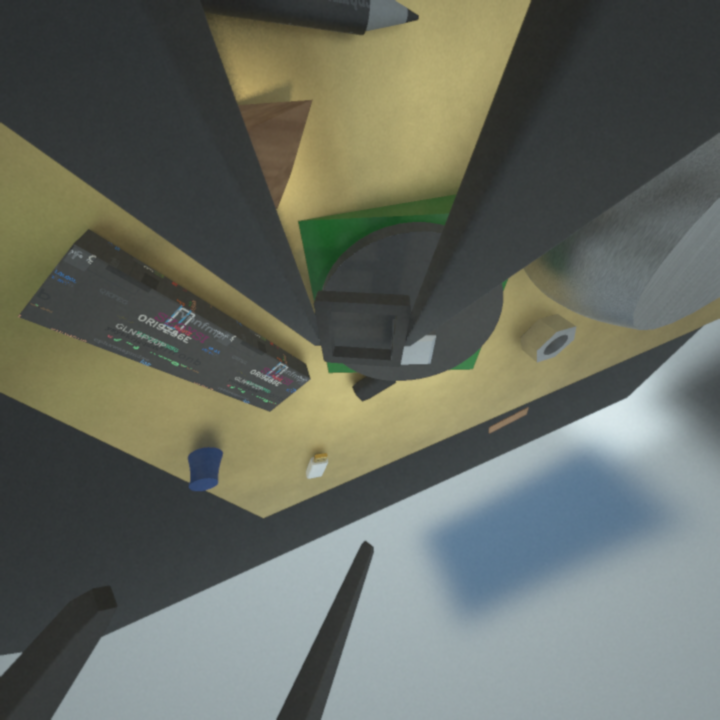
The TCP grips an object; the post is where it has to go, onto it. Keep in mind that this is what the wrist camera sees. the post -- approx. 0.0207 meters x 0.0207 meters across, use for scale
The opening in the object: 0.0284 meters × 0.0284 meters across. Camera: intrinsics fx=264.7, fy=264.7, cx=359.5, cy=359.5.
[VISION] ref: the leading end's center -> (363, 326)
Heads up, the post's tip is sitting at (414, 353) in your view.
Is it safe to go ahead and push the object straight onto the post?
Not yet. Tilt the object's tail end 5.4 degrees to the right and 3.8 degrees nearer to the camera, pivoting on its leading end. Twist it 2.6 degrees anticlockwise, as seen from its tail end. Shift the object 23.3 mm to the right and 25.3 mm further from the camera. Then slide it straight on.

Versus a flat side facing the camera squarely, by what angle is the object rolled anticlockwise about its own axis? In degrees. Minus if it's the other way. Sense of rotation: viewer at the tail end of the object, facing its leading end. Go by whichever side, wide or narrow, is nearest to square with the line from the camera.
4.7
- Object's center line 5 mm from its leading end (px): (362, 334)
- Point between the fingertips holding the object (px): (362, 341)
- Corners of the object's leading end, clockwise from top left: (316, 289), (411, 294), (400, 356), (326, 351)
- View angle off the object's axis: 43.8 degrees
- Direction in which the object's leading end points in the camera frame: [0.09, -0.77, 0.63]
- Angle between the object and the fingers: 66.0 degrees
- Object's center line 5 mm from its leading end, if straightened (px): (363, 333)
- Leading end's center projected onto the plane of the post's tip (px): (363, 321)
